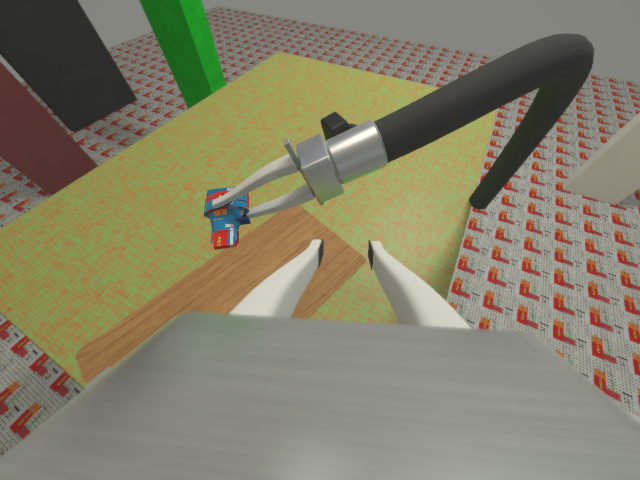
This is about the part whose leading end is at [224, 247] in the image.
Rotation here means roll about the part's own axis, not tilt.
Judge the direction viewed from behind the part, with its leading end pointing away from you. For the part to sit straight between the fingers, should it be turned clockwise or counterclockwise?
clockwise

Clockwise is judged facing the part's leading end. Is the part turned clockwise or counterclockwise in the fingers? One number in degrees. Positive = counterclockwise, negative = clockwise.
-21
